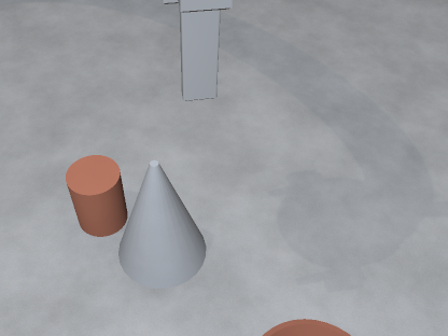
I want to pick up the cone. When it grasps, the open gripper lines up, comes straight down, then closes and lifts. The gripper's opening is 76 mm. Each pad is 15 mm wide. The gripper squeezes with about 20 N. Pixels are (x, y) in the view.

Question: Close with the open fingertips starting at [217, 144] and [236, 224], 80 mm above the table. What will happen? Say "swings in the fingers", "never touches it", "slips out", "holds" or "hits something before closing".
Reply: never touches it
